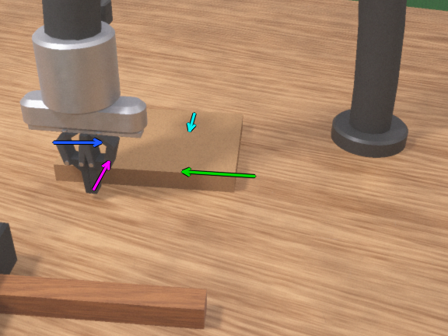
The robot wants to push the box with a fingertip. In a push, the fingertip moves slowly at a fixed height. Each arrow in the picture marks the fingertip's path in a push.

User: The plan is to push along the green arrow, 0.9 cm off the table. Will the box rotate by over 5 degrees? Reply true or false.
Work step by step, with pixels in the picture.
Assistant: The push goes from [254, 176] to [183, 171].
In the picture, it goes mostly left.
The center of mass is at [155, 144].
The push's line passes below the center of mass.
Pushing left, below the center of mass, turns it clockwise.
Answer: true
